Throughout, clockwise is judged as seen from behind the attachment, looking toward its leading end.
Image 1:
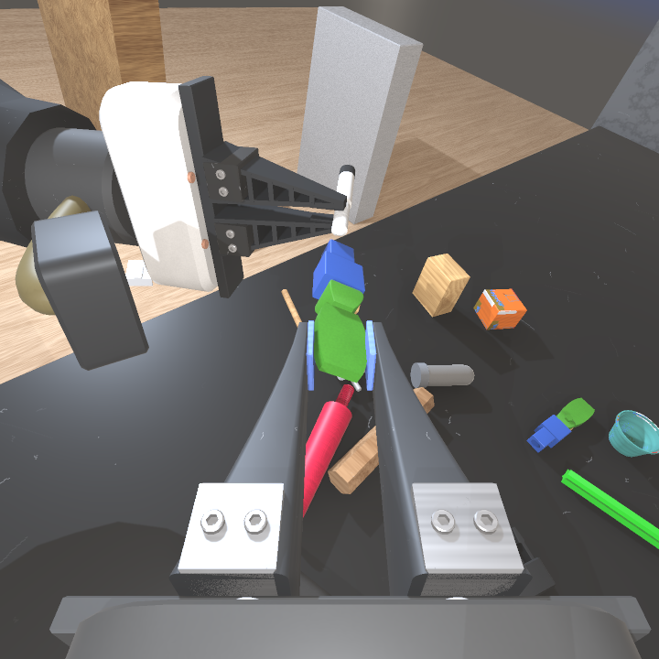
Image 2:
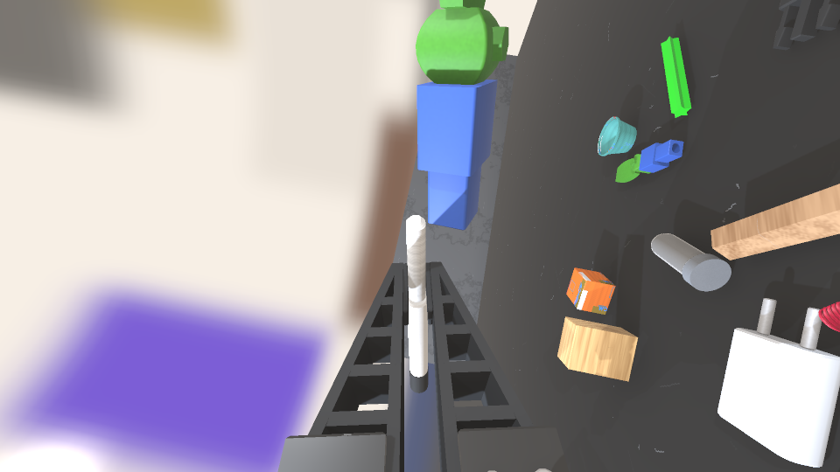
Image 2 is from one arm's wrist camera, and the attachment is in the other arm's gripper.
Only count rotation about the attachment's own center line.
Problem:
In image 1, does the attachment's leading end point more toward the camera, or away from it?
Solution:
away
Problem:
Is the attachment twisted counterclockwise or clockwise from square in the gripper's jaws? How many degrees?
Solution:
clockwise, 26°
